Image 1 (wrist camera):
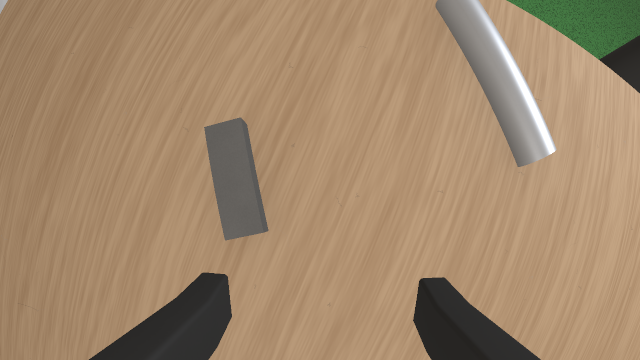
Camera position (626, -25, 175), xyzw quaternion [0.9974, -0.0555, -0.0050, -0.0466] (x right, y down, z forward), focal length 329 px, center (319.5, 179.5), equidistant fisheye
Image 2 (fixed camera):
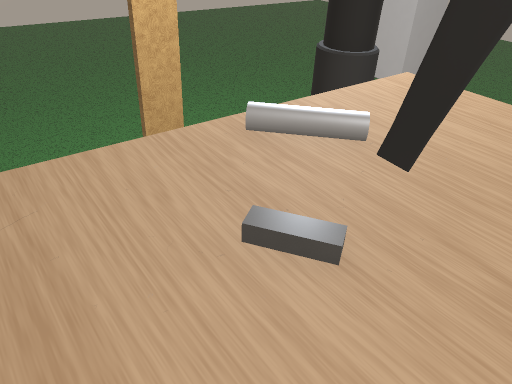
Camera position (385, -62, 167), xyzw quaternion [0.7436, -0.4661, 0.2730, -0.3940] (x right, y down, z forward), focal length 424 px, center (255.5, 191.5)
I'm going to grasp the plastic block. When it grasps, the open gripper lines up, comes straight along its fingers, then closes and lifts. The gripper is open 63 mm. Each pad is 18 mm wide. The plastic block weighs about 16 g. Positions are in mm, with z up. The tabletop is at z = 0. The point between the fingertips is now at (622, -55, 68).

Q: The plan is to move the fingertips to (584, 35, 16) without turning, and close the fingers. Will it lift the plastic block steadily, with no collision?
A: No.
